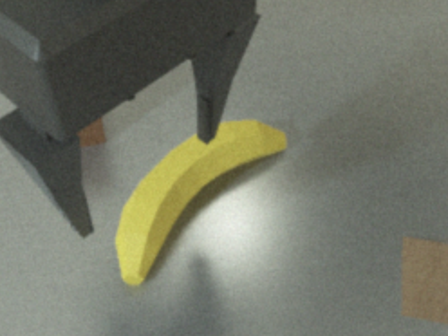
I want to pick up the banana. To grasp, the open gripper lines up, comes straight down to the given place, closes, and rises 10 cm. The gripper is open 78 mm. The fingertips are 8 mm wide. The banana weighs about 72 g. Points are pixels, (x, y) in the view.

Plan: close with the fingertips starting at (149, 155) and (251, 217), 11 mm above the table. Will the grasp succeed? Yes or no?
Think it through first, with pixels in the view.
Way in: clear.
The fingers overlap it by 18 mm from their tips.
Width at the pads: 33 mm
Once gripped, the pads press on it about 5° from head-on.
Weight: about 72 g
Center of mass: (190, 178), 6 mm horizontally from the middle of where it's gripped
The pads can hold that.
Answer: Yes
